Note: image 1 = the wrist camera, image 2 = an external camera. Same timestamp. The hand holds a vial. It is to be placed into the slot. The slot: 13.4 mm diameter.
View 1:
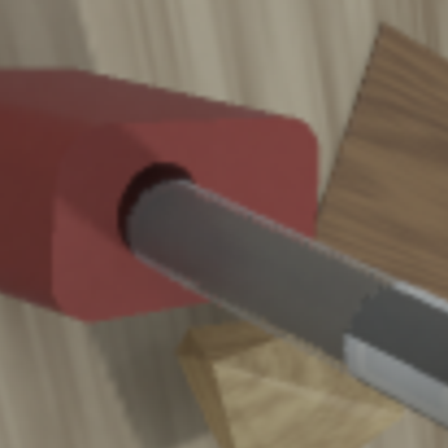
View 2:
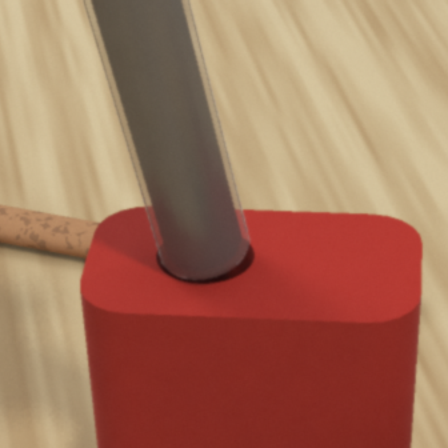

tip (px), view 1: (167, 222)
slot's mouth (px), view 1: (159, 210)
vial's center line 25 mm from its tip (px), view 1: (272, 276)
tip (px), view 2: (206, 254)
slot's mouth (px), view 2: (205, 255)
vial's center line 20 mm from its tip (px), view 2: (171, 125)
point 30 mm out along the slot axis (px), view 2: (196, 48)
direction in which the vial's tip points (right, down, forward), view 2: [0.19, 0.69, 0.69]
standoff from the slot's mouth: 1 mm
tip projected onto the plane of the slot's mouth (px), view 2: (207, 261)
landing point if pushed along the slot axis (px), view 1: (161, 221)

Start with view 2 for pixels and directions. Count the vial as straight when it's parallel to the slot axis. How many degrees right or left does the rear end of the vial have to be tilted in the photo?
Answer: 11° right.

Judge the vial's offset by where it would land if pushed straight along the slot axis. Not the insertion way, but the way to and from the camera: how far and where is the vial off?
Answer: 1 mm too close to the camera

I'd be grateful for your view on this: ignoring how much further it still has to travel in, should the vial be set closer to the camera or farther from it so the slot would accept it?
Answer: farther

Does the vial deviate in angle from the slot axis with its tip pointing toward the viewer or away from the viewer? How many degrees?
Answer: 2° away

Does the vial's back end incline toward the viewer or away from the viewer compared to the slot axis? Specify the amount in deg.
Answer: 2° toward

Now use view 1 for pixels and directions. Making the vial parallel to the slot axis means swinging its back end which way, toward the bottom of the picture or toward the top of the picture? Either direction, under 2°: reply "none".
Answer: up

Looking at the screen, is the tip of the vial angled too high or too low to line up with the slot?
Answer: Too high
